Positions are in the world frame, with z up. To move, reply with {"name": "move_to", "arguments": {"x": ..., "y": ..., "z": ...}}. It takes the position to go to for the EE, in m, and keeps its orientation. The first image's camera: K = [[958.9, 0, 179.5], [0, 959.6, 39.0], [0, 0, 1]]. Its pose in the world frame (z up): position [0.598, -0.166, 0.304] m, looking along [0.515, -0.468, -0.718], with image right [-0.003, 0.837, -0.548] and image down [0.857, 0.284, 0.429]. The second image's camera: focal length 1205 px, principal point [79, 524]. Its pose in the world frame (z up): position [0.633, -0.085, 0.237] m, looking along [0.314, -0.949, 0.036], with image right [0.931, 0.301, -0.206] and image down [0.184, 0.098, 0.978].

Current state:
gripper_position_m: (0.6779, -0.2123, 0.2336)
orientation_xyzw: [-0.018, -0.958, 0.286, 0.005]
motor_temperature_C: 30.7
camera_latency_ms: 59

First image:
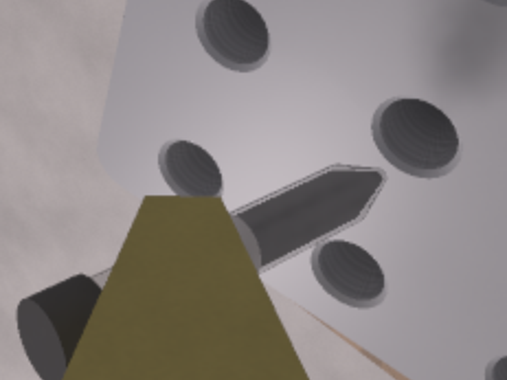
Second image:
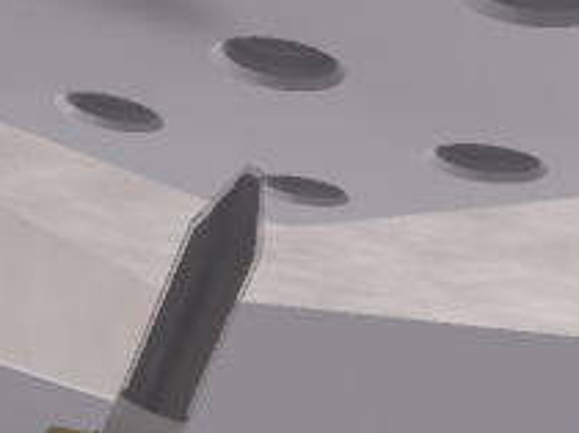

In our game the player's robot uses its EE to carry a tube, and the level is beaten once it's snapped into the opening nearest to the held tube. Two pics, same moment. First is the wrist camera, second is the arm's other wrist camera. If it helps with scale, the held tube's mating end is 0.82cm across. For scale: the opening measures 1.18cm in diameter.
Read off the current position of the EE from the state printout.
(0.6779, -0.2123, 0.2336)

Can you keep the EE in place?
{"name": "move_to", "arguments": {"x": 0.6779, "y": -0.2123, "z": 0.2336}}

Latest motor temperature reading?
30.7 C
